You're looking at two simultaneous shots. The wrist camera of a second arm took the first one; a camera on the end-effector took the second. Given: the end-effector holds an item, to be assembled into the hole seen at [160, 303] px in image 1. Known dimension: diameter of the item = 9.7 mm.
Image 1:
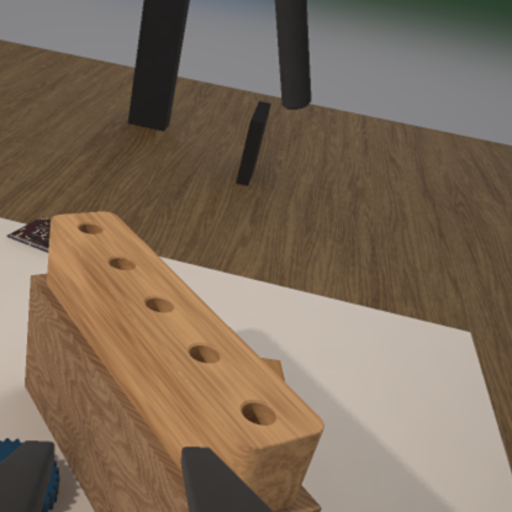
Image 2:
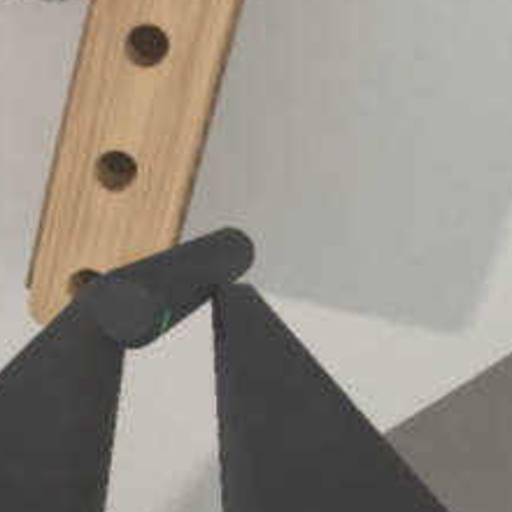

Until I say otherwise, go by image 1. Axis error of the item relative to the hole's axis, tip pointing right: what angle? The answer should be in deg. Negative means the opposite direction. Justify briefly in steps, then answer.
Tip at (296, 106)
20 mm back along its center line: (293, 42)
If it were straight, that would be at (314, 42)
The difference has a component of 20.4 px left
At about 3.15 px/mm, that's 20.4 / 3.15 = 6.5 mm
Its rear end leans asin(6.5 / 20) = 19° that way, so its tip points right
Answer: 19
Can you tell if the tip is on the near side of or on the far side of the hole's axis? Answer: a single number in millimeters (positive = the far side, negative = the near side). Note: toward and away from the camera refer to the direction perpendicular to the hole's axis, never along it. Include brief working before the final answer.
Tip at (296, 106), hole at (160, 303)
Gap along the axis ≈ 87.1 mm
Pushed straight in, it lands at (238, 323)
Its miss has a component of 2.5 px to the near side
Scale that way ≈ 1.22 px/mm
Offset = 2.5 / 1.22 = 2.0 mm
Answer: -2.0
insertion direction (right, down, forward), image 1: [-0.13, 0.80, 0.58]
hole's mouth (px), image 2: (147, 46)
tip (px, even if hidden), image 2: (230, 252)
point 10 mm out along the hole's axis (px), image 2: (145, 51)
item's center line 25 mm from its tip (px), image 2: (204, 267)
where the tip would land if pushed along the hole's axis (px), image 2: (216, 145)
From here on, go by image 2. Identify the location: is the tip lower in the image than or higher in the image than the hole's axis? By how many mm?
27.5 mm lower
